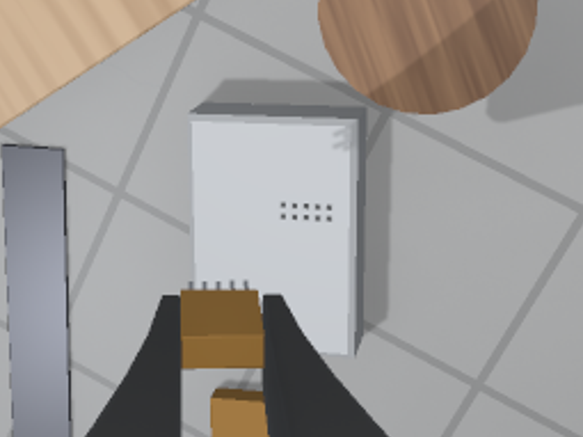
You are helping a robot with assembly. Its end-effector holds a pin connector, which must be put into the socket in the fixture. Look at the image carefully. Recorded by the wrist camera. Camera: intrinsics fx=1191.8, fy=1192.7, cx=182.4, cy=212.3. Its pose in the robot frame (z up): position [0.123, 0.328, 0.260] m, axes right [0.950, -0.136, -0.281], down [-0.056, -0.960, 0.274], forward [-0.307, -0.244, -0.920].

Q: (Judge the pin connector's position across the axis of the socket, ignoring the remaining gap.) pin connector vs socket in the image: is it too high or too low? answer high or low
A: low
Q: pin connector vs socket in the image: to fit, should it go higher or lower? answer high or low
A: high
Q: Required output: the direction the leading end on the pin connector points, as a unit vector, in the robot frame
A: [-0.27, 0.10, -0.96]
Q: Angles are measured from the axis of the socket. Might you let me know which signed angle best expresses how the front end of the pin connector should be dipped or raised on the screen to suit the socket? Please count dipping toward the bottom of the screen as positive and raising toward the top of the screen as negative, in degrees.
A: +4°
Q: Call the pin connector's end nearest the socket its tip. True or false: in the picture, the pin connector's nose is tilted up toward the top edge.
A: True
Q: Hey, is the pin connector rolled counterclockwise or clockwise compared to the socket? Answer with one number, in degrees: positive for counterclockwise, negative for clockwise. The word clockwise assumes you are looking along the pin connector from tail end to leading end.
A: -1
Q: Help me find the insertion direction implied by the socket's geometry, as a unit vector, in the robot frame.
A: [0.00, 0.00, -1.00]
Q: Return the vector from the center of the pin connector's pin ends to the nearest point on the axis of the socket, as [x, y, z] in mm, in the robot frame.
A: [8.5, 1.9, 0.0]
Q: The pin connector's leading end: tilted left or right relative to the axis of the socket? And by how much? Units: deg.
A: 16° left
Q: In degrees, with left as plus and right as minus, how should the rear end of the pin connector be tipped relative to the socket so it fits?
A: +16°
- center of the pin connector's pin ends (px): [218, 289]
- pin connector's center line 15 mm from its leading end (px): [220, 324]
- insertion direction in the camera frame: [0.28, -0.27, 0.92]
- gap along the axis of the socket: 43.8 mm
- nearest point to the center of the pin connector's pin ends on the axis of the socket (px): [261, 277]
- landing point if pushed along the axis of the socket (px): [268, 222]
